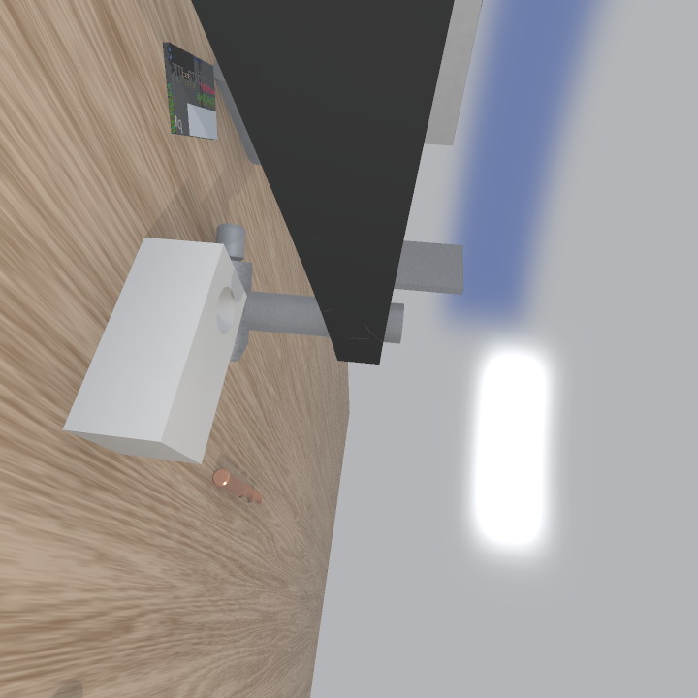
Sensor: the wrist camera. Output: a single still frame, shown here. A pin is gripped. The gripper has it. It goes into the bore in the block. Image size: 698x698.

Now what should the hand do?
It's lined up and straight, so slide it straight in.
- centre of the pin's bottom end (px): (251, 310)
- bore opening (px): (226, 310)
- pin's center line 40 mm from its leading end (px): (382, 322)
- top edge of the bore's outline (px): (227, 286)
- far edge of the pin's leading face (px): (257, 311)
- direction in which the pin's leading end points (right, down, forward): [-0.99, -0.09, 0.07]
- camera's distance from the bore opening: 13.6 cm
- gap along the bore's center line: 7.9 mm
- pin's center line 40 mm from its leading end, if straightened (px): (382, 323)
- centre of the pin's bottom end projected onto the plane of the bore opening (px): (226, 308)
